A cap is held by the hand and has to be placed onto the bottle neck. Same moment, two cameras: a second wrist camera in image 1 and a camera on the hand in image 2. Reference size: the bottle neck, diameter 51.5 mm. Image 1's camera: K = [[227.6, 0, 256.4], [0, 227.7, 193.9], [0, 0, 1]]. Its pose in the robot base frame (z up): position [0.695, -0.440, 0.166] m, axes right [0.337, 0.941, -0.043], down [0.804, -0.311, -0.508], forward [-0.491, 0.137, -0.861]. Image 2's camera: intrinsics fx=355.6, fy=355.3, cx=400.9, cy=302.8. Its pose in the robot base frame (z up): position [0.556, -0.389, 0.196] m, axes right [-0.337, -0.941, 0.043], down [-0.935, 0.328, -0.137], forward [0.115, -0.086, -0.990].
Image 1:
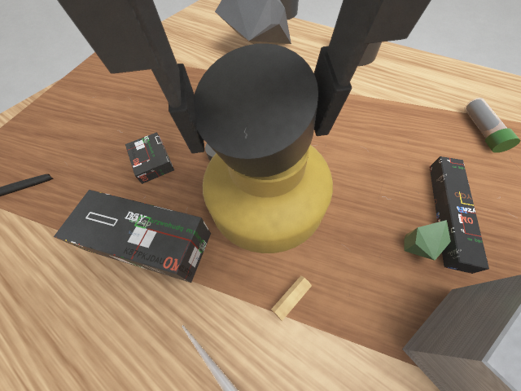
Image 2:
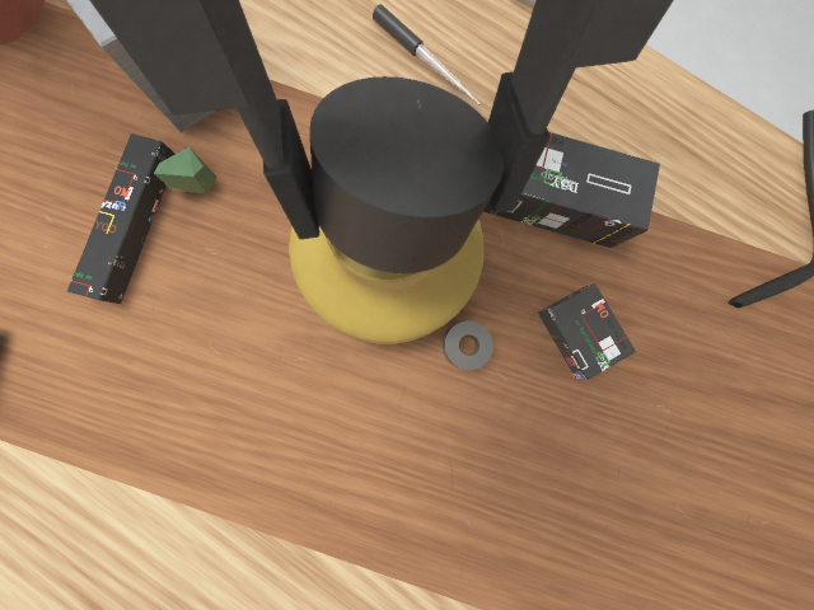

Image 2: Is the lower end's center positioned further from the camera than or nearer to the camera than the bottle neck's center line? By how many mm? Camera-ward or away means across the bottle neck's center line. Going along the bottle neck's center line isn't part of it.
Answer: nearer, 0.6 mm

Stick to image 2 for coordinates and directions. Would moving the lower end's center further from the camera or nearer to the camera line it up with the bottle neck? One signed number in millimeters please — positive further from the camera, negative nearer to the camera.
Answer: 0.6

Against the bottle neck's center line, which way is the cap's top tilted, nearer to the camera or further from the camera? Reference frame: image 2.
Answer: further
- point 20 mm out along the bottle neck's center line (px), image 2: (388, 196)
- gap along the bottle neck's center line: 13.6 mm
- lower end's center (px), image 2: (394, 205)
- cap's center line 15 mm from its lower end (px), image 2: (402, 173)

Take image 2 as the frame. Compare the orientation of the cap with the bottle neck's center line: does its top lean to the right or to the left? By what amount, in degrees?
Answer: right, 7 degrees
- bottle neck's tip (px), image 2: (388, 218)
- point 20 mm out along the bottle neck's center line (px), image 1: (266, 120)
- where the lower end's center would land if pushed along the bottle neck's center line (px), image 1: (262, 145)
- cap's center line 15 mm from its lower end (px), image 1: (257, 114)
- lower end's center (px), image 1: (262, 128)
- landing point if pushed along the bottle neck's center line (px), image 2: (394, 219)
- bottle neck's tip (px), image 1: (266, 146)

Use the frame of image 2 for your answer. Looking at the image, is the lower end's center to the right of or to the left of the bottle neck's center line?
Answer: right

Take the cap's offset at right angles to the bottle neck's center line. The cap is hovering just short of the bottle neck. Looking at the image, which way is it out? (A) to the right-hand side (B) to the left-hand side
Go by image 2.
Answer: A
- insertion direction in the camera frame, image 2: [-0.04, 0.14, 0.99]

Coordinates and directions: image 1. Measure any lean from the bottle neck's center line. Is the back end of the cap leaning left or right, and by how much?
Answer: Left, 8°
